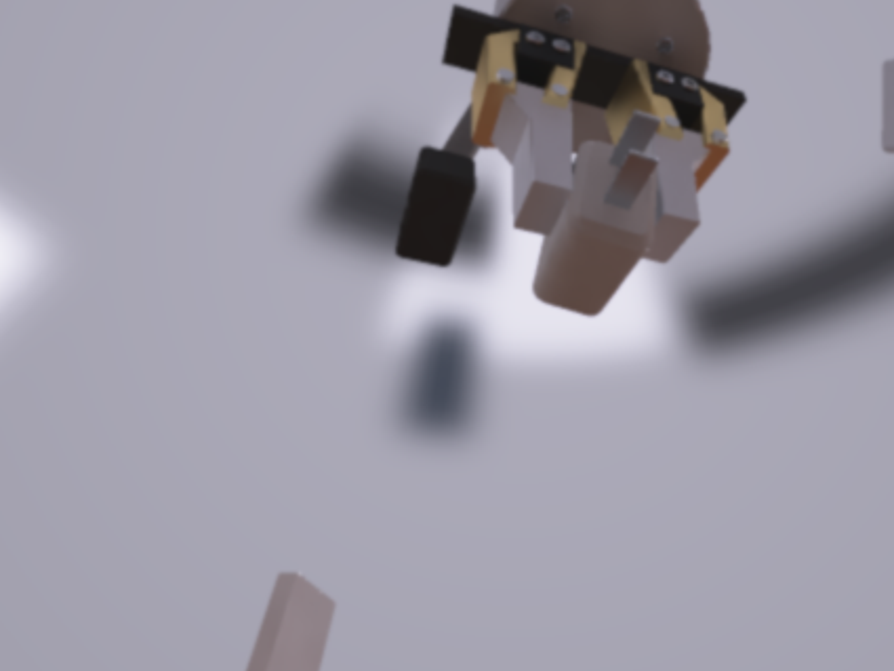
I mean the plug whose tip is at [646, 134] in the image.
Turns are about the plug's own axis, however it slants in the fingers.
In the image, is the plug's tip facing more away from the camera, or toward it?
toward
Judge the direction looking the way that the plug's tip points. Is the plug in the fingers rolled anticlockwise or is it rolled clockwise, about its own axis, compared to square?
anticlockwise
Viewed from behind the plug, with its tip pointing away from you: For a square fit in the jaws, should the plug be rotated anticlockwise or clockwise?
clockwise
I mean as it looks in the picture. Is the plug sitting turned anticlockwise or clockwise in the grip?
clockwise
